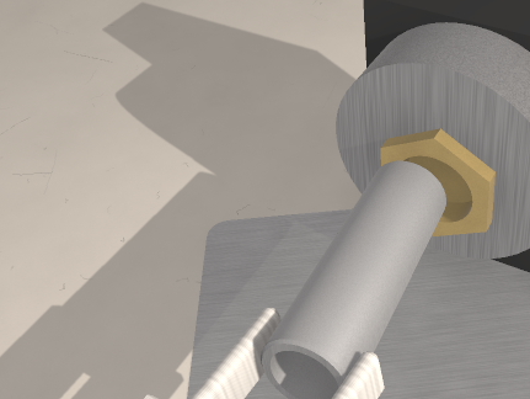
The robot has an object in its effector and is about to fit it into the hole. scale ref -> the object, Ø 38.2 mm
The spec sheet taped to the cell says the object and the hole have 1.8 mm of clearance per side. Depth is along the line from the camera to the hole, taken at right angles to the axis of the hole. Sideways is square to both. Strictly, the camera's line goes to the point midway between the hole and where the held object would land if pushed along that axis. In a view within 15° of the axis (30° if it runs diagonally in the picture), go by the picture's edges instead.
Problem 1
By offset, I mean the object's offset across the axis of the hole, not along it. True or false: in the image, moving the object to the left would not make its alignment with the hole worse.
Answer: False

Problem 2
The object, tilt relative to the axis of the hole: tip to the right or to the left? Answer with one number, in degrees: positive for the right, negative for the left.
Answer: -3.3

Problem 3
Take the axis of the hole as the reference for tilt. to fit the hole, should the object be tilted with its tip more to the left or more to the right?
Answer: right

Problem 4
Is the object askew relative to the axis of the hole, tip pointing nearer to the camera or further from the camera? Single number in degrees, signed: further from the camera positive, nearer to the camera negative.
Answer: 5.3

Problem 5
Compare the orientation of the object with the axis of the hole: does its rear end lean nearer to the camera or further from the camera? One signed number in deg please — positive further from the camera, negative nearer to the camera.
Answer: -5.3

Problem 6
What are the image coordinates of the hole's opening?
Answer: (433, 189)

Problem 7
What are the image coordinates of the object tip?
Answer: (409, 192)

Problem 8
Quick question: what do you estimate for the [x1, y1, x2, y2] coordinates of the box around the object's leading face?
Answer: [373, 160, 446, 222]

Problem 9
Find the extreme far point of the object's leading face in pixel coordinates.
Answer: (394, 215)

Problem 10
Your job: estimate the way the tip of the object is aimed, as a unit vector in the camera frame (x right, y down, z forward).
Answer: [0.34, -0.49, 0.80]

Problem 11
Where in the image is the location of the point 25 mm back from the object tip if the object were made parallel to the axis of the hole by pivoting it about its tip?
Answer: (386, 226)

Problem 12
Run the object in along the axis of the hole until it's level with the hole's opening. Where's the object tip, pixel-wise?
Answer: (415, 183)
